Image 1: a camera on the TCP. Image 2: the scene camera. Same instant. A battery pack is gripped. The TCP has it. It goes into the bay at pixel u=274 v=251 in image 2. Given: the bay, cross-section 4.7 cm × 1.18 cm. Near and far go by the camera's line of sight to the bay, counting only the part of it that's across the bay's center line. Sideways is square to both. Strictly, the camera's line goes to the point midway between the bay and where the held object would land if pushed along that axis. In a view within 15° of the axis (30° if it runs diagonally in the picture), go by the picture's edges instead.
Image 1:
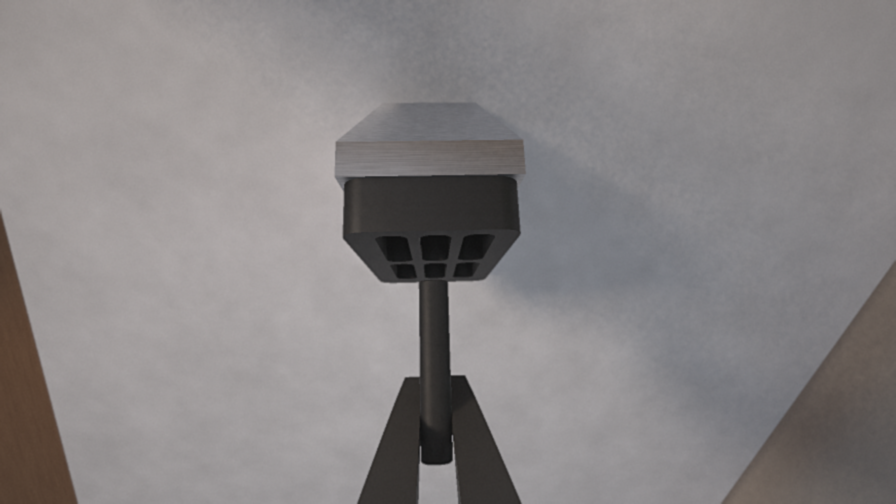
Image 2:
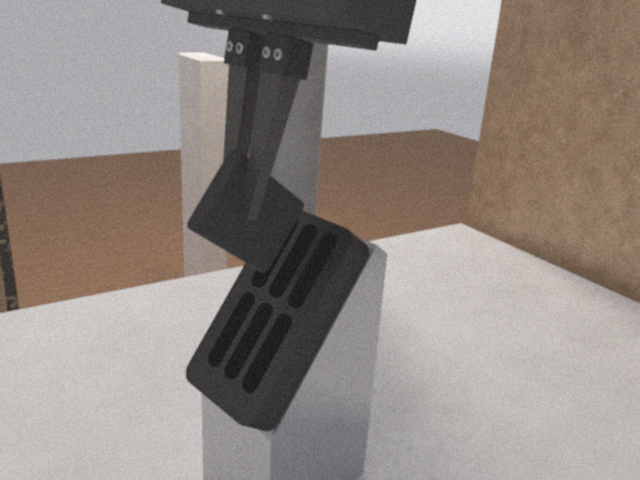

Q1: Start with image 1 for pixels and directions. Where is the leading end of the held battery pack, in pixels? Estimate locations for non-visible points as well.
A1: (433, 289)
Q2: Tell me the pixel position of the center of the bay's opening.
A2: (396, 250)
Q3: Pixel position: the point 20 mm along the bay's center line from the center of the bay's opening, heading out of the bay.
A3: (396, 299)
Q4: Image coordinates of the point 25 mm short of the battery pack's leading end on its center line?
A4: (434, 356)
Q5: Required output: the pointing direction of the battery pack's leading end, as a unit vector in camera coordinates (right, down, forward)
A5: [-0.03, -0.97, 0.23]
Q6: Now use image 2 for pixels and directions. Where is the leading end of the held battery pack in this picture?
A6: (280, 235)
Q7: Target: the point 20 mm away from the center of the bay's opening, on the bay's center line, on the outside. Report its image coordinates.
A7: (253, 238)
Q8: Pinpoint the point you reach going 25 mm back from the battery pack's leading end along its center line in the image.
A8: (253, 216)
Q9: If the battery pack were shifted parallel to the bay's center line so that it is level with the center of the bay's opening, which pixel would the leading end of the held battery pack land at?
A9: (298, 247)
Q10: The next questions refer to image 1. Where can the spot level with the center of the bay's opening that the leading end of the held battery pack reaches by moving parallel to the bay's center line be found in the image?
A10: (432, 245)
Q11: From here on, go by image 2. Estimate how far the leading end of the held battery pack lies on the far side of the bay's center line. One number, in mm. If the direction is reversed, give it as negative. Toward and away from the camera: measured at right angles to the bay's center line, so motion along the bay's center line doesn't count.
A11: -14.2
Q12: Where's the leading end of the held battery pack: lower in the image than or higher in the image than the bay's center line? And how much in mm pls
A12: higher, 9.3 mm
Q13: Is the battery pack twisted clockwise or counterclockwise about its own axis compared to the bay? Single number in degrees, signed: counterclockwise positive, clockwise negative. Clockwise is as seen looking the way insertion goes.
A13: 0
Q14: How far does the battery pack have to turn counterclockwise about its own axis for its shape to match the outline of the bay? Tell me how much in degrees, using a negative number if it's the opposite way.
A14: 0
